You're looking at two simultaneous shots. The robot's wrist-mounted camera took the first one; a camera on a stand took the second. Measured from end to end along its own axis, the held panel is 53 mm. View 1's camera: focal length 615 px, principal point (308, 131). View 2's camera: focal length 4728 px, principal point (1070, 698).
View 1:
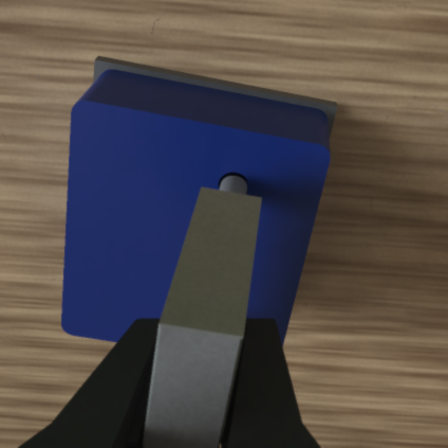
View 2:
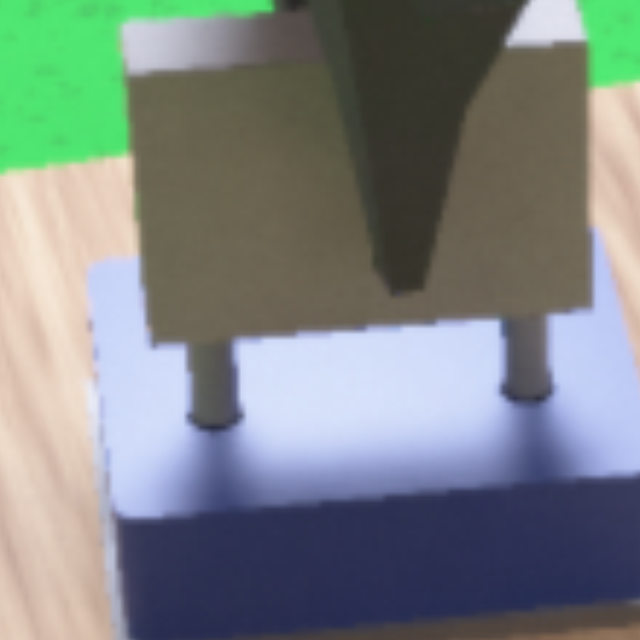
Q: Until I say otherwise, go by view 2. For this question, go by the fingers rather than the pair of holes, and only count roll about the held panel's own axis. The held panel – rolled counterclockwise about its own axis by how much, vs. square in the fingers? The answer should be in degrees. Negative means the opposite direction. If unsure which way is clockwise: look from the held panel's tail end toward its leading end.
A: -12
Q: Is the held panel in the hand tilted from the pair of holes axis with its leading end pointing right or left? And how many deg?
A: 0 deg
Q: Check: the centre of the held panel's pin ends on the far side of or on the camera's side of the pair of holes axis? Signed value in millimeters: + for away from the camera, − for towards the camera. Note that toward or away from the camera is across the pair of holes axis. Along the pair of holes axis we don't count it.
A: 0
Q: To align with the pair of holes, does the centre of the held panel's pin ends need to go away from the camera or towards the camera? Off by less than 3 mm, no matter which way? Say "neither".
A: neither
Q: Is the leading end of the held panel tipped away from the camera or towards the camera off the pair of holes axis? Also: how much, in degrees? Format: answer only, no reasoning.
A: 0 deg
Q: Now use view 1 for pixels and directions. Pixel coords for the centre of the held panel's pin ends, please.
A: (221, 254)
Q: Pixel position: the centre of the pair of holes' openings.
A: (221, 254)
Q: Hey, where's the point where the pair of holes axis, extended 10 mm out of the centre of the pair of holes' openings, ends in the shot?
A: (215, 281)
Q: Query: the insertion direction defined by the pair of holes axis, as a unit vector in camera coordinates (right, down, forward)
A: [0.00, -0.43, 0.90]
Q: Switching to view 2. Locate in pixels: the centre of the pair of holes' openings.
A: (372, 401)
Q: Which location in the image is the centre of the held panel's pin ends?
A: (372, 401)
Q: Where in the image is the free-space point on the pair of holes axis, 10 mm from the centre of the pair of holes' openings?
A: (368, 335)
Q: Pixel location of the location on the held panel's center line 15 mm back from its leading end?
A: (367, 301)
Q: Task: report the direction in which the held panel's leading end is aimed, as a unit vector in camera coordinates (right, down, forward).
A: [-0.05, 0.78, 0.63]
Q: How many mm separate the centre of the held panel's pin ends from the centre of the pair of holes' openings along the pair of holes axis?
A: 0 mm
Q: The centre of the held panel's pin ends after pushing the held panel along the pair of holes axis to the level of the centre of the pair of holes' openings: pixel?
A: (372, 402)
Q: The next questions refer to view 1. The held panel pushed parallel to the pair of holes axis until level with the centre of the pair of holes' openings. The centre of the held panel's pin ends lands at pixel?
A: (221, 254)
